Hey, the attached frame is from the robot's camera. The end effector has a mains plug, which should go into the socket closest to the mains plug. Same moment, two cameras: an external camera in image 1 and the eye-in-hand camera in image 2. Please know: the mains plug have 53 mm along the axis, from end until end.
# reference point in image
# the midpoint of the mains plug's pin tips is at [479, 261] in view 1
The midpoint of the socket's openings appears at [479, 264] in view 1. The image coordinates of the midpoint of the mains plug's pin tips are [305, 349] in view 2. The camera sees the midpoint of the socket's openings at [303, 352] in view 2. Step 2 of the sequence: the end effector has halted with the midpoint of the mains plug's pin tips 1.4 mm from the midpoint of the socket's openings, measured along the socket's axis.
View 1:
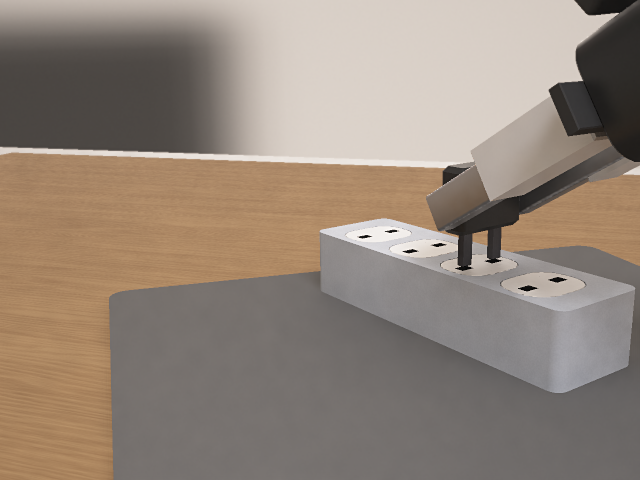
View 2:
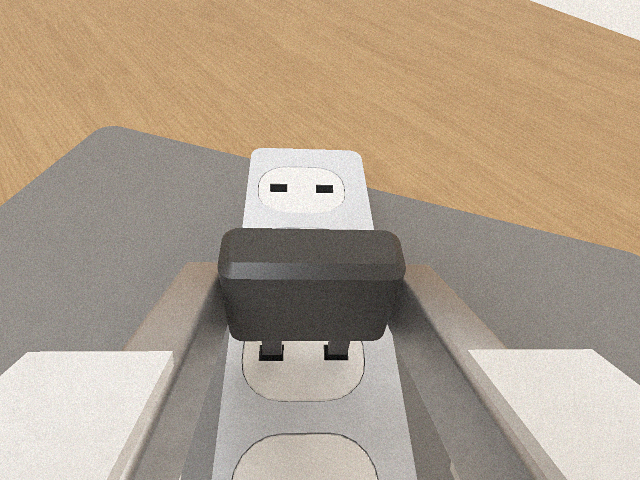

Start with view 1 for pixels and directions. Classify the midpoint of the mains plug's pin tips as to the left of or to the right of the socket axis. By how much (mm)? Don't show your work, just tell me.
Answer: 0.1 mm right

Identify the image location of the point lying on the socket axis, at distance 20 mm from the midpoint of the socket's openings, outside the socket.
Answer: [480, 228]

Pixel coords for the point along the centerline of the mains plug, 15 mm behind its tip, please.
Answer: [480, 234]

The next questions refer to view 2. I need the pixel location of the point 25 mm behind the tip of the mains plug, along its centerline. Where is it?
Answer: [308, 309]

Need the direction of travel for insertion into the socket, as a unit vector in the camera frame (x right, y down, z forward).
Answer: [-0.06, 0.67, 0.74]

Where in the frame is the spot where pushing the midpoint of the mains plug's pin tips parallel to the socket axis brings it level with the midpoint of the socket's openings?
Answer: [304, 351]

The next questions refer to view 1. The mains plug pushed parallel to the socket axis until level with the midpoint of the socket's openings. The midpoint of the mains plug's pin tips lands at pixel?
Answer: [479, 264]
